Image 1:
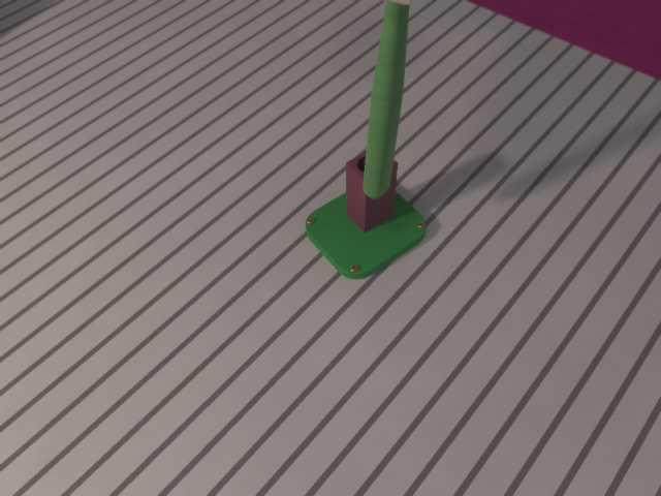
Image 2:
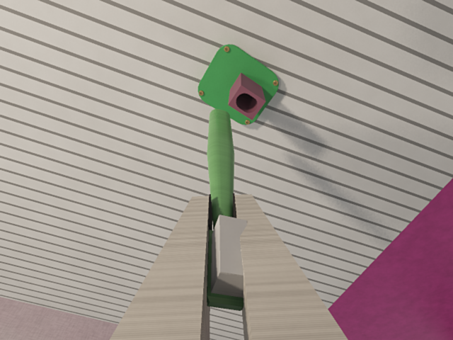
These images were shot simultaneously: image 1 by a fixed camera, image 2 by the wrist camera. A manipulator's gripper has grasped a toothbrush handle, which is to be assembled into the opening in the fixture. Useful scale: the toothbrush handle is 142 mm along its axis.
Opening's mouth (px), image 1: [371, 162]
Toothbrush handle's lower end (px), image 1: [375, 192]
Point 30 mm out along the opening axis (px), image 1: [373, 116]
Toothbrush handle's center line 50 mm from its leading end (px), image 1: [385, 107]
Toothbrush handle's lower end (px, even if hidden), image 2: [219, 114]
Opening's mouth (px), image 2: [246, 103]
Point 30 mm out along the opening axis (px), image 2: [247, 118]
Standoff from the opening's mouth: 0.6 mm
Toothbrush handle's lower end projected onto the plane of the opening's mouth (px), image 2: [219, 114]
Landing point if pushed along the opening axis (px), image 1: [375, 193]

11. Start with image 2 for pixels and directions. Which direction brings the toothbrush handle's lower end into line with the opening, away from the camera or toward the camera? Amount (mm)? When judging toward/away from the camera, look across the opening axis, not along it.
Toward, 9.4 mm

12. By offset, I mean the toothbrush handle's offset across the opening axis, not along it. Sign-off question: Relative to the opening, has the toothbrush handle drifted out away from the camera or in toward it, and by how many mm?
Out away from the camera, 9.4 mm

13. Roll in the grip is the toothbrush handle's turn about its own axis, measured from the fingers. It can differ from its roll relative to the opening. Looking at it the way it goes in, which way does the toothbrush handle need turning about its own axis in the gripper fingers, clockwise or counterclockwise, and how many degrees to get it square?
18° counterclockwise

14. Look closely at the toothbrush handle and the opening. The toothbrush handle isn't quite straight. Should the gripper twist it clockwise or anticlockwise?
clockwise

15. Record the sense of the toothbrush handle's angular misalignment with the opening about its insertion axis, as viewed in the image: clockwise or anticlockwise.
anticlockwise

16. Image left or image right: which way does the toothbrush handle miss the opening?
Image left

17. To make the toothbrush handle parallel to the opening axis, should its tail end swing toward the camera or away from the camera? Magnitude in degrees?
Toward, 1°

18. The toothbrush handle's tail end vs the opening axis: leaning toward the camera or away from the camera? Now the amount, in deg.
Away, 1°

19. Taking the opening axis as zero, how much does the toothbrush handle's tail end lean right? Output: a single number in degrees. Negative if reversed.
4
